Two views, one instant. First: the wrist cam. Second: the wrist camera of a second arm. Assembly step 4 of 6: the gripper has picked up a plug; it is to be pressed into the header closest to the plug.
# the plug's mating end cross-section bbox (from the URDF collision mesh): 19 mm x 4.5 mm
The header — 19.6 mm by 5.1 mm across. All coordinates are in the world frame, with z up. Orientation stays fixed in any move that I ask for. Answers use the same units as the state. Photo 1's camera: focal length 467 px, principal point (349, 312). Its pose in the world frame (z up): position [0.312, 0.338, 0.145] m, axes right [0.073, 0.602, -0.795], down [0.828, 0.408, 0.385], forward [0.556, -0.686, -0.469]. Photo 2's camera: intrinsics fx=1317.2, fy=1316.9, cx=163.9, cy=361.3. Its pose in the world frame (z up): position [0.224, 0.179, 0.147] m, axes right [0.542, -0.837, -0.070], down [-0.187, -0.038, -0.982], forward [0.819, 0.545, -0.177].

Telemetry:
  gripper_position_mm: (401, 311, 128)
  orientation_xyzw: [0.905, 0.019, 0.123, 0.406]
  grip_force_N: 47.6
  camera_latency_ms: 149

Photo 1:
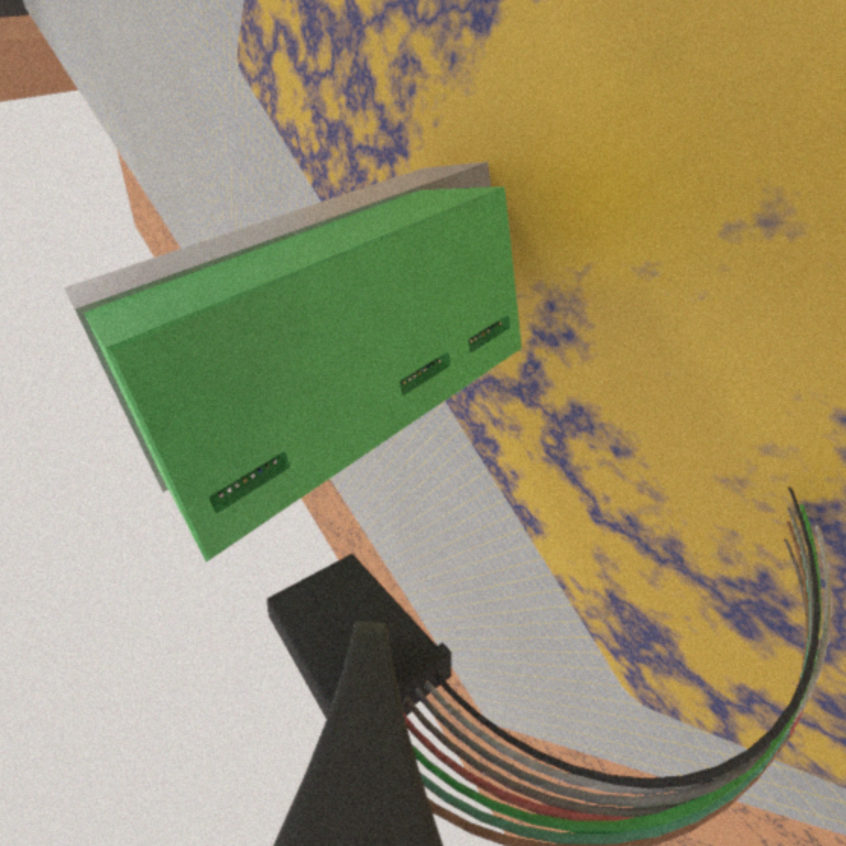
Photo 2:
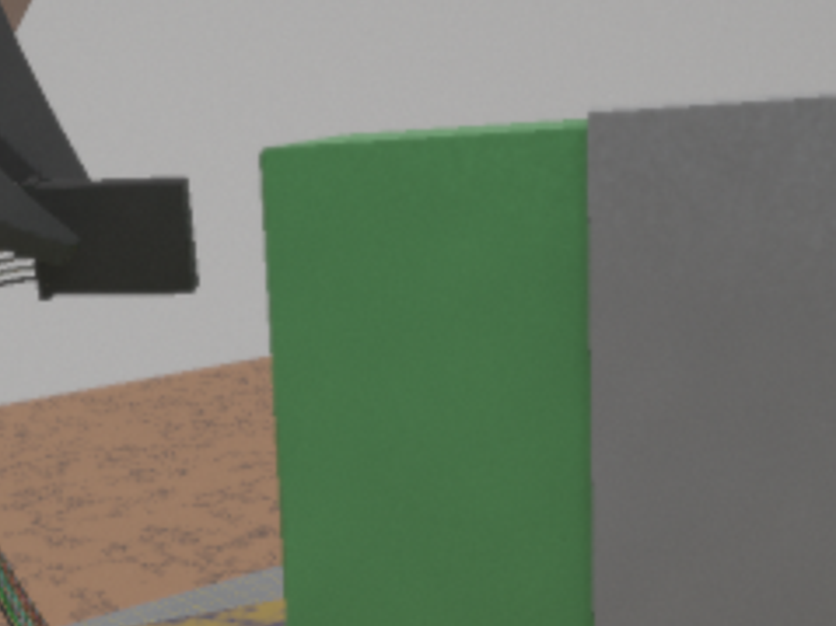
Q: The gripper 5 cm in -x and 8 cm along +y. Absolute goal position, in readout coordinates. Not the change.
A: (351, 391, 128)

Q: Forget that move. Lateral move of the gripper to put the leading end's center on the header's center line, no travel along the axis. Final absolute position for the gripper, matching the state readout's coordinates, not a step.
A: (392, 309, 127)

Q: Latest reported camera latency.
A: 149 ms
